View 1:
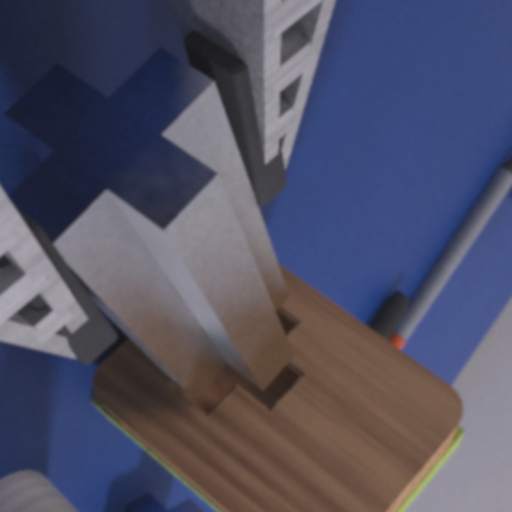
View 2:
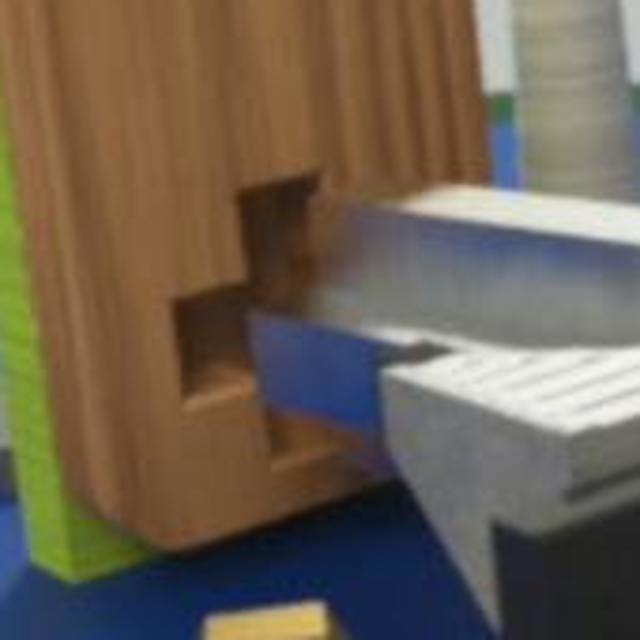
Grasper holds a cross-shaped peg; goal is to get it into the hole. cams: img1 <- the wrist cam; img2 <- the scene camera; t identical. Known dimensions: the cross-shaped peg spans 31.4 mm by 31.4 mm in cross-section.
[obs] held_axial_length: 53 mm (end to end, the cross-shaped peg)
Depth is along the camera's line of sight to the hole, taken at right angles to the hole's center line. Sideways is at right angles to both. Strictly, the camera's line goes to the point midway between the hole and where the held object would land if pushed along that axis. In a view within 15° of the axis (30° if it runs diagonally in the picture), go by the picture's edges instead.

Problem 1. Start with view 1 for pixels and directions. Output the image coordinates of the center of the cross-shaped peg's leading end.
(227, 333)

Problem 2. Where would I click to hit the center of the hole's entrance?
(234, 352)

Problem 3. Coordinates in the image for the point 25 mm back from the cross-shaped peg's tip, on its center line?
(185, 267)

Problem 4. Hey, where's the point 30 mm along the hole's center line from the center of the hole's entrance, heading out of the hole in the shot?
(204, 270)

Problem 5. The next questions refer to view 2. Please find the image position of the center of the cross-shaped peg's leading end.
(358, 320)

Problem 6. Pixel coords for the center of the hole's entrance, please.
(300, 320)

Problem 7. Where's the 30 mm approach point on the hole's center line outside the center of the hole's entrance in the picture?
(452, 363)

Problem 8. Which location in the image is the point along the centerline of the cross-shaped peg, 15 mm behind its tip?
(449, 338)

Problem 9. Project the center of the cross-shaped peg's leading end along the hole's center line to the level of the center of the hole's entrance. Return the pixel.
(306, 306)

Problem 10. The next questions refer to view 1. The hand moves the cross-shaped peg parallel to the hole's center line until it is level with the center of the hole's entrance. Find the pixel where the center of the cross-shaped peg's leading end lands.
(236, 358)

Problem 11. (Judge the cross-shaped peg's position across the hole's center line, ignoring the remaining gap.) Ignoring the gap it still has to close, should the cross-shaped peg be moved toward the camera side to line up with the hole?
No

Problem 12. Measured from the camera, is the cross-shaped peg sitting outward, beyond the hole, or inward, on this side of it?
Inward

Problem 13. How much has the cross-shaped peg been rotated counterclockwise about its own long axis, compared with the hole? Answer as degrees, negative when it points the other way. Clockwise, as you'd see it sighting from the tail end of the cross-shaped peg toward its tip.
-0.1

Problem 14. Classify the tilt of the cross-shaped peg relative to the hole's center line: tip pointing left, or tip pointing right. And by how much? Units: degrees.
right, 6.3°

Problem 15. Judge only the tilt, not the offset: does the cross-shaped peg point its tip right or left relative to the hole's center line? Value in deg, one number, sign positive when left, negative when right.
-6.3

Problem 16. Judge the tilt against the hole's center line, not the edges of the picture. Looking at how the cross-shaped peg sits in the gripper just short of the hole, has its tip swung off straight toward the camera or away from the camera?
Its tip has swung 3.0° away from the camera.
